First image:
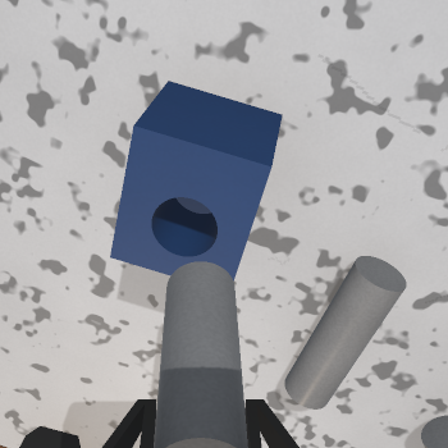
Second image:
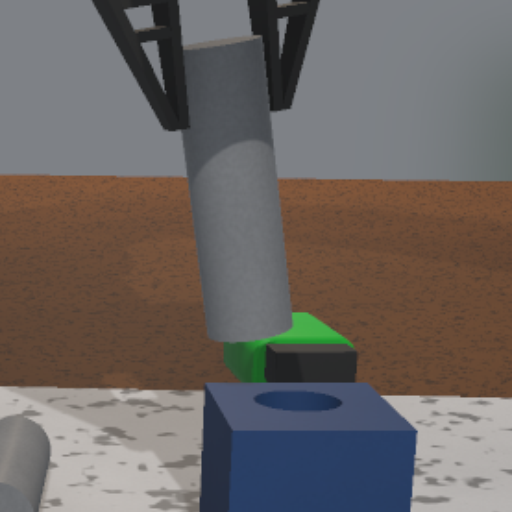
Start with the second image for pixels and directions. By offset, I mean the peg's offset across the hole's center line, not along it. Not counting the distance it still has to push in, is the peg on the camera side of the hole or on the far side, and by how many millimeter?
On the far side, 5.7 mm.

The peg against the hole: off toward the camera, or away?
away

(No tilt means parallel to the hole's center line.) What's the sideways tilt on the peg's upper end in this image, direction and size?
Left, 9°

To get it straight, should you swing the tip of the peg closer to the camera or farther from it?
closer

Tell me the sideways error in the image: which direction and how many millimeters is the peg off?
Left, 8.5 mm

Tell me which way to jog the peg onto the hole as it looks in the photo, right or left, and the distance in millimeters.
Right, 8.5 millimeters

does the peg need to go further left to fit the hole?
no
